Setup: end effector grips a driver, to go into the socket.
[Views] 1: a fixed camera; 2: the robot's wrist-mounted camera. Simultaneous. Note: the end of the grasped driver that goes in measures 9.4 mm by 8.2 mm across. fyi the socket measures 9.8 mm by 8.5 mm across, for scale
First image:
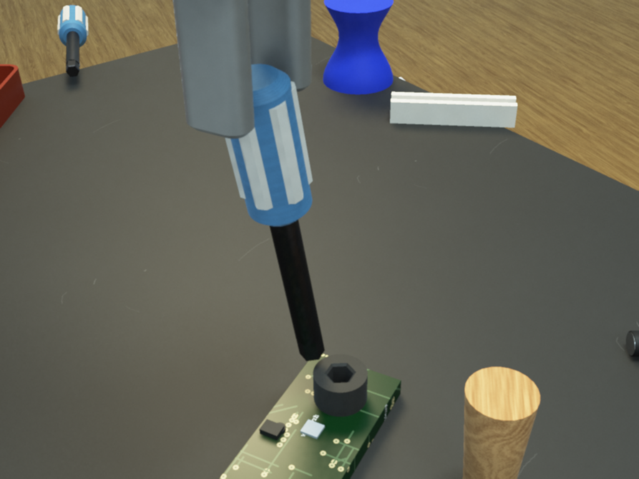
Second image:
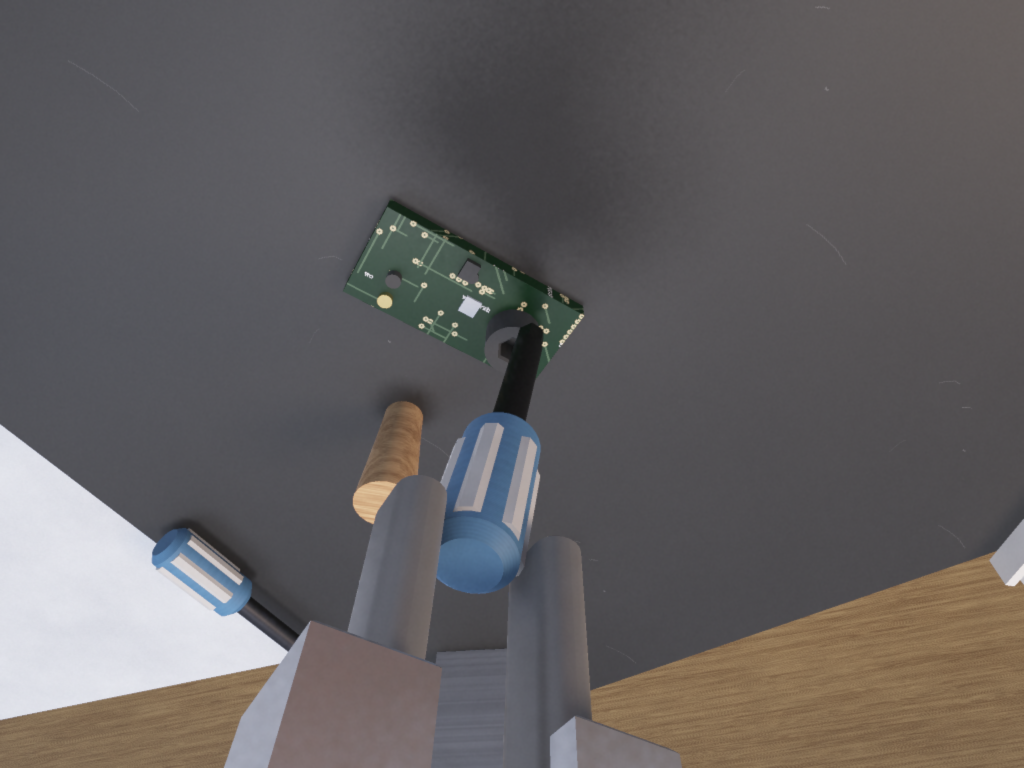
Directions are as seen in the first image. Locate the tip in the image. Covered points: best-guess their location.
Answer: (312, 352)

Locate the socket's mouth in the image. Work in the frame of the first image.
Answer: (340, 372)

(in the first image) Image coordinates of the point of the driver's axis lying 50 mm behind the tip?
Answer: (290, 254)

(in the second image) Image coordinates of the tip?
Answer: (531, 334)

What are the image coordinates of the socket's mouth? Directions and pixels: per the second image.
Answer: (512, 351)

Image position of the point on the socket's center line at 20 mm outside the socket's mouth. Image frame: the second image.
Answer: (511, 383)

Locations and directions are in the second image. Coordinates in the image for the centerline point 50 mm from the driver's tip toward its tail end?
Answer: (512, 405)

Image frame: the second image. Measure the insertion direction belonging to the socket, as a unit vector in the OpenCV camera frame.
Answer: [0.02, -0.57, 0.82]

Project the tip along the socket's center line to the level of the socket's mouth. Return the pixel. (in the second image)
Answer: (531, 327)

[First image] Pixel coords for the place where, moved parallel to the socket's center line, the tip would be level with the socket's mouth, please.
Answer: (312, 361)

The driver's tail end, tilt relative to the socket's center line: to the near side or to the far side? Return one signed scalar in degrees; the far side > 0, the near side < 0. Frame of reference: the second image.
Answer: -7

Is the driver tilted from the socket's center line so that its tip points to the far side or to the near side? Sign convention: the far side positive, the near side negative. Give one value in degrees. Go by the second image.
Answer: 7

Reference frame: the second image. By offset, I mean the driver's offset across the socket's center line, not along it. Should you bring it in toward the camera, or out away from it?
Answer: Out away from it

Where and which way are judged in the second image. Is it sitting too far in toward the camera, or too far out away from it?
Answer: Too far in toward the camera

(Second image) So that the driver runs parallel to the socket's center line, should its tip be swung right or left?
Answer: left

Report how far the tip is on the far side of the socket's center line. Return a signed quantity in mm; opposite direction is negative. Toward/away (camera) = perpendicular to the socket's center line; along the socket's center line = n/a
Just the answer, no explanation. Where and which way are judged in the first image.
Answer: 6.0
